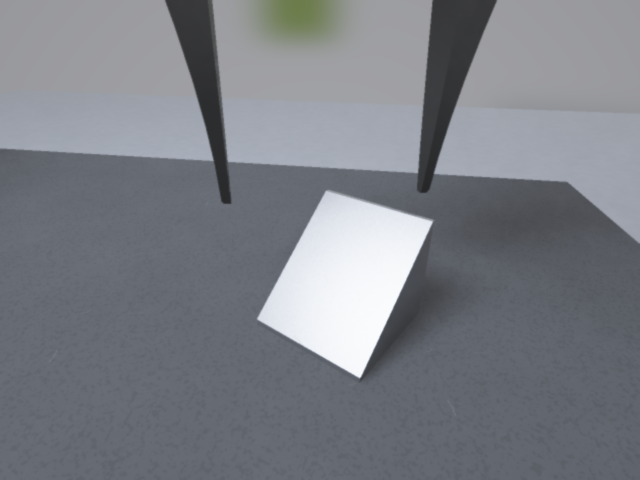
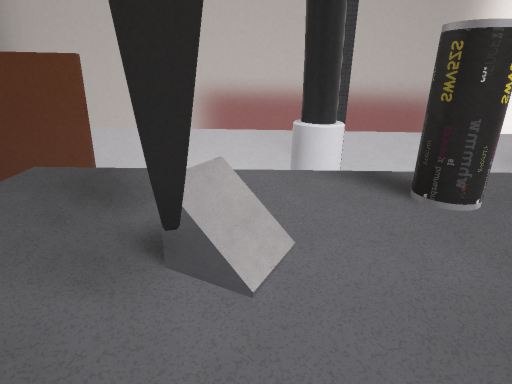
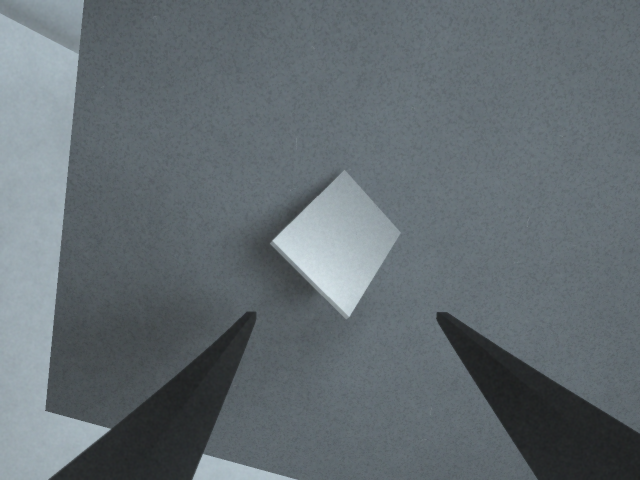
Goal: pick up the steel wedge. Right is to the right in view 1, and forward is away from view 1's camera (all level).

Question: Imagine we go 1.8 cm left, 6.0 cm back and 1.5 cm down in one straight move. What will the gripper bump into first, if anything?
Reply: The steel wedge
